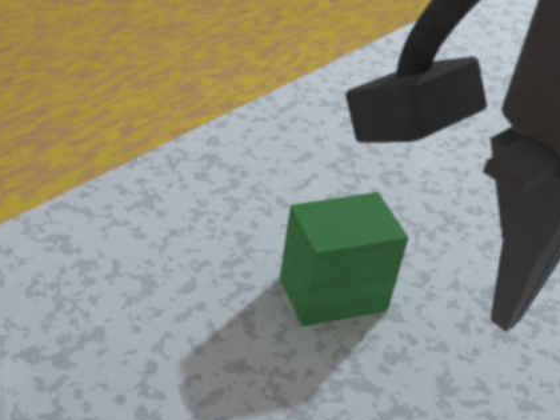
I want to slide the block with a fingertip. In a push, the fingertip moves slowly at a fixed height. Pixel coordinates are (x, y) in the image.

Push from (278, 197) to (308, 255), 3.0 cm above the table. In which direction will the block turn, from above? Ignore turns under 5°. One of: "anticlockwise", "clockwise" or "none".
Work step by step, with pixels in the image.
In the image, it goes mostly down.
The center of mass is at (340, 259).
The push's line passes left of the center of mass.
Pushing down, left of the center of mass, turns it counterclockwise.
Answer: anticlockwise
